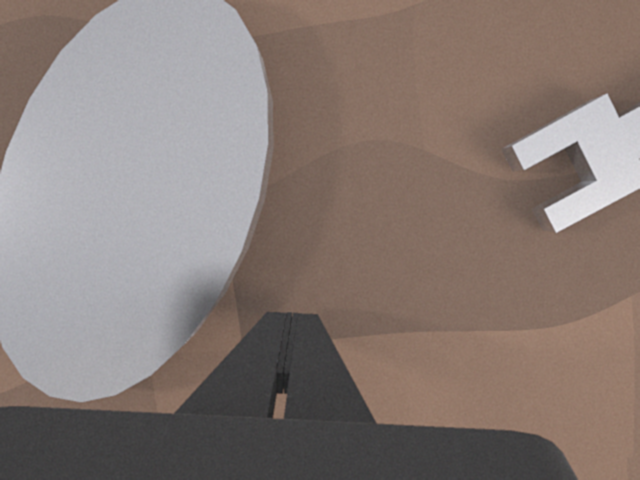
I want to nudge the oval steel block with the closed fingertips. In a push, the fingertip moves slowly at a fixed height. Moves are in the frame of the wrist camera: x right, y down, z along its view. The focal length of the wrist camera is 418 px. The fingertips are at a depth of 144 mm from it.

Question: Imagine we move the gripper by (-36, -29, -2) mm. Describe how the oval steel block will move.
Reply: It slides along with almost no turn.
